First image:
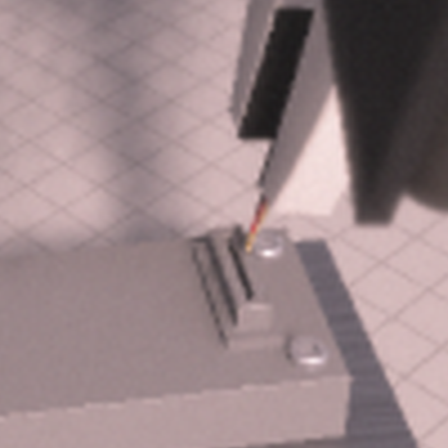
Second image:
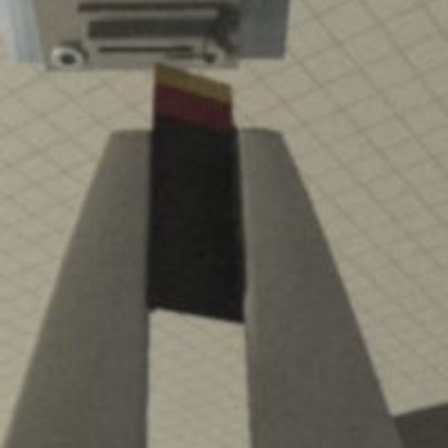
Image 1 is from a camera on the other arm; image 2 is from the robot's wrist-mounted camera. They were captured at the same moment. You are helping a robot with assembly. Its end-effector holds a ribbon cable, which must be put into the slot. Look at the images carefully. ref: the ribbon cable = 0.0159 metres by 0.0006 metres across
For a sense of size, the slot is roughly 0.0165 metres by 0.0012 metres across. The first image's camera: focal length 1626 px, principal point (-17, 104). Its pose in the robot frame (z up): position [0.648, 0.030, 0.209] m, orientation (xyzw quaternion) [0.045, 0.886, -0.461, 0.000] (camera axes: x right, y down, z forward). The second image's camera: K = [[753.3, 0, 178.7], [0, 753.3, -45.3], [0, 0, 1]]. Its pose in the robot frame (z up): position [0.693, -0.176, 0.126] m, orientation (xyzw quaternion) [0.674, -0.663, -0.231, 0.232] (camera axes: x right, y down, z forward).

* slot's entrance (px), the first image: (238, 264)
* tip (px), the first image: (258, 226)
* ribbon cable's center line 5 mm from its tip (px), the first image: (265, 203)
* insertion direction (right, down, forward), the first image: [0.04, 0.82, 0.57]
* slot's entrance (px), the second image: (147, 50)
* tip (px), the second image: (193, 74)
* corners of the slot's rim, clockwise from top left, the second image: (100, 48), (193, 47), (193, 52), (101, 53)
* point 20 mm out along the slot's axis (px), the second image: (142, 142)
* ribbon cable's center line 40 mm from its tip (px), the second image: (196, 307)
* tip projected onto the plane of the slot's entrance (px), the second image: (193, 71)
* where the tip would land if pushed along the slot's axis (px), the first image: (258, 230)

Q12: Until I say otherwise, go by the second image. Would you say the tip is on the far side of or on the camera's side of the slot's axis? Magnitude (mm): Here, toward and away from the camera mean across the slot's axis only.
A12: far side, 5.1 mm

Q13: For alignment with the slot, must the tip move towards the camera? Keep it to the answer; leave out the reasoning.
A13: yes

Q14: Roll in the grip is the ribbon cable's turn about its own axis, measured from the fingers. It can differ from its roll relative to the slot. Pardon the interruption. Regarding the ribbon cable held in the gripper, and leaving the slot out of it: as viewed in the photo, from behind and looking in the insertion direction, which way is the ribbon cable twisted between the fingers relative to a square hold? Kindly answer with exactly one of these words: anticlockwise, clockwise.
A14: clockwise

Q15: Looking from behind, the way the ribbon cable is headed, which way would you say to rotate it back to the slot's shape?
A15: Counterclockwise.

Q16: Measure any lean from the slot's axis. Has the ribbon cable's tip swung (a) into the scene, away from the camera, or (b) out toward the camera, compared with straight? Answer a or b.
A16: b

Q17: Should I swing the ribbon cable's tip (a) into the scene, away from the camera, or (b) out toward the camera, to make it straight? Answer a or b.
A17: a

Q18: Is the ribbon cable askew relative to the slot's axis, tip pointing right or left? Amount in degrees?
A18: 0°

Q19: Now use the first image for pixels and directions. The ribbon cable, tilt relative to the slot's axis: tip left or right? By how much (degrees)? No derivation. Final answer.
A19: left, 9°

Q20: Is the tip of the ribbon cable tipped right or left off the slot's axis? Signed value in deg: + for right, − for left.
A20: -9

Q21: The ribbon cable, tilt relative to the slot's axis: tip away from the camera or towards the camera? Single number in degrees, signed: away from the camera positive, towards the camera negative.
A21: -3
